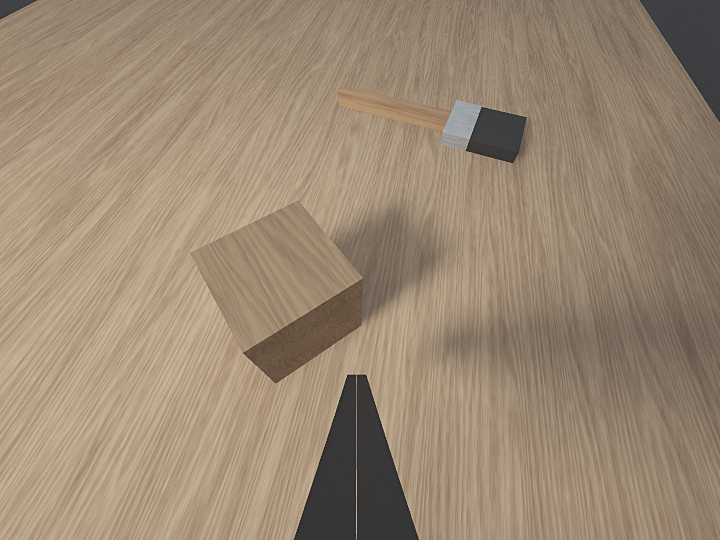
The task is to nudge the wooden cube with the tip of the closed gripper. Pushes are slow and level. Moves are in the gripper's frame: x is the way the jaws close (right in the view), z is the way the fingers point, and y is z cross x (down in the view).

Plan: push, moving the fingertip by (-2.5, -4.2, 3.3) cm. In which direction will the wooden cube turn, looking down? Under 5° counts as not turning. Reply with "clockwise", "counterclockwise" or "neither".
counterclockwise

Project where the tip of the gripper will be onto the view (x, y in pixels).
(311, 285)

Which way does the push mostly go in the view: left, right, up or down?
up

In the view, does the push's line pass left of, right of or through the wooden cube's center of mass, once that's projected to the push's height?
Right of it
